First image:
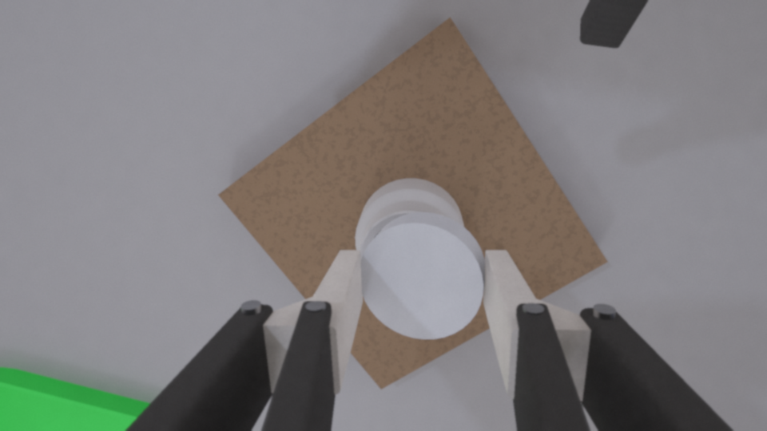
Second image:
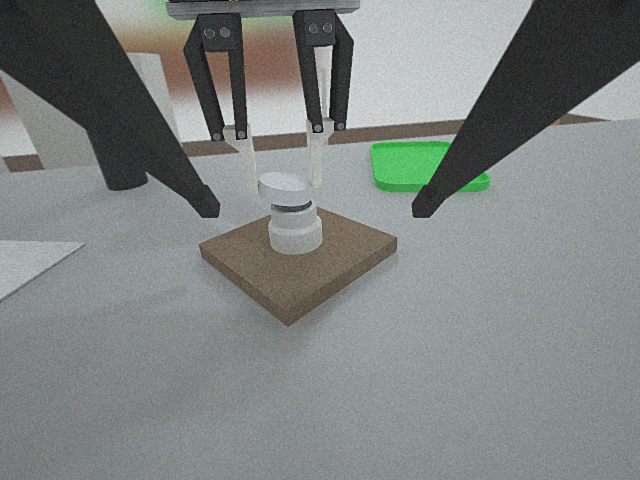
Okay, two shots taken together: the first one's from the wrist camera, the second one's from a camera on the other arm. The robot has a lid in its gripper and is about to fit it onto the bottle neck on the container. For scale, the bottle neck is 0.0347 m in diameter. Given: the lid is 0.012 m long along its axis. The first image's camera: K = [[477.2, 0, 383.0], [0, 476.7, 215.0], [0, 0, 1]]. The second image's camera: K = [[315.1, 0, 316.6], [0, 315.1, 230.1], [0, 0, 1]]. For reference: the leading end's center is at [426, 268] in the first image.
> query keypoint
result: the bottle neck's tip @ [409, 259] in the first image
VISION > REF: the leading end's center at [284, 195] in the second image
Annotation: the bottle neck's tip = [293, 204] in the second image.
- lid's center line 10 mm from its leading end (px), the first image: [419, 281]

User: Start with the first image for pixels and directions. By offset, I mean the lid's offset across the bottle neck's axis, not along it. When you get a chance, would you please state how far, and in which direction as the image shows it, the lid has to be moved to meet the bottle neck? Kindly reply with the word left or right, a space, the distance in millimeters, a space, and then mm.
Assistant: left 5.7 mm
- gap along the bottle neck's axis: 7.6 mm
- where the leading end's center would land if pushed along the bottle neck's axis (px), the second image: [285, 205]
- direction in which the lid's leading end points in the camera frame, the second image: [-0.15, 0.88, 0.46]
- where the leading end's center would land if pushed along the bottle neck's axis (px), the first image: [425, 259]
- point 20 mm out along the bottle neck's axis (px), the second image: [290, 178]
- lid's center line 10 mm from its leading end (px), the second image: [285, 182]
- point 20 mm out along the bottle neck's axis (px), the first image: [407, 285]

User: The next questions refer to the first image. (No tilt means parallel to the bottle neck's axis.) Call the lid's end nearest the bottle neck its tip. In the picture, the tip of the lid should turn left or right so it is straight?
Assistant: left

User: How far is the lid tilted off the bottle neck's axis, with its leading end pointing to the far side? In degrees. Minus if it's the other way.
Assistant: 1
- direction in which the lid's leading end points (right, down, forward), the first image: [0.27, -0.29, 0.92]

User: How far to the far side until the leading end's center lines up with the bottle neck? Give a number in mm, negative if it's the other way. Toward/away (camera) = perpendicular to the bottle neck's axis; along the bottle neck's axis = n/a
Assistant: 0.3
